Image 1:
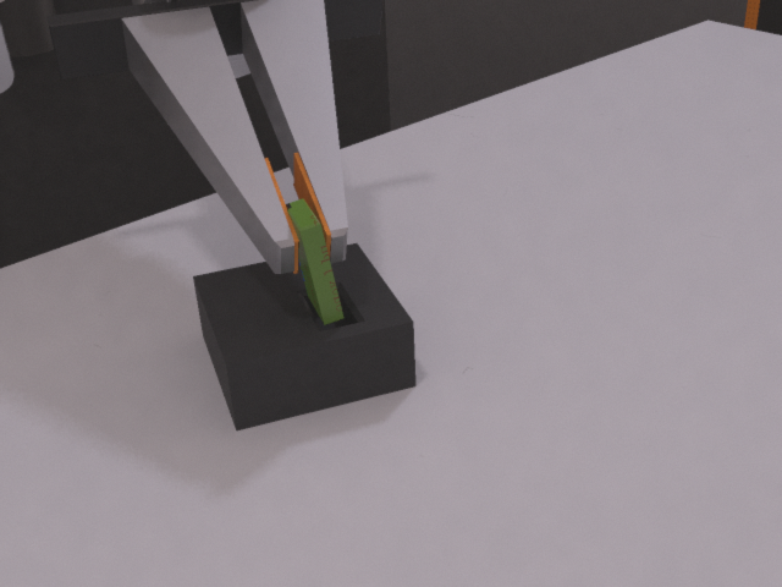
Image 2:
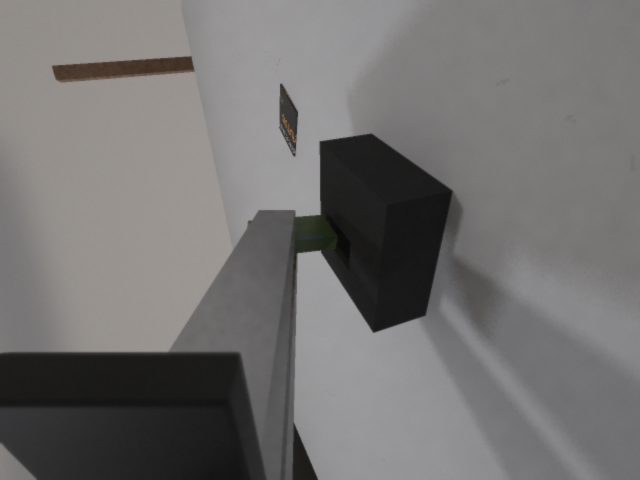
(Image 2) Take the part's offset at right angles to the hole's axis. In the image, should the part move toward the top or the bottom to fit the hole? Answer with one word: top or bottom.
bottom
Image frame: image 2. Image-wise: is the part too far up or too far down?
Too far up
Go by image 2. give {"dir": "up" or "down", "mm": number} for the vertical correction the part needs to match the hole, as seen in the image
{"dir": "down", "mm": 4}
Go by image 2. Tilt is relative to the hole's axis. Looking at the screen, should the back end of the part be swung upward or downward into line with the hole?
downward
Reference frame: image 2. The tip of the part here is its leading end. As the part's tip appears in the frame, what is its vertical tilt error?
Tip tilted down
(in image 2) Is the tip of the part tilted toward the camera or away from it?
away
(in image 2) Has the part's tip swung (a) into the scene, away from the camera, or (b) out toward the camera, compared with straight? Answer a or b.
a
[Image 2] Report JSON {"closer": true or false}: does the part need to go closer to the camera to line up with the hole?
{"closer": true}
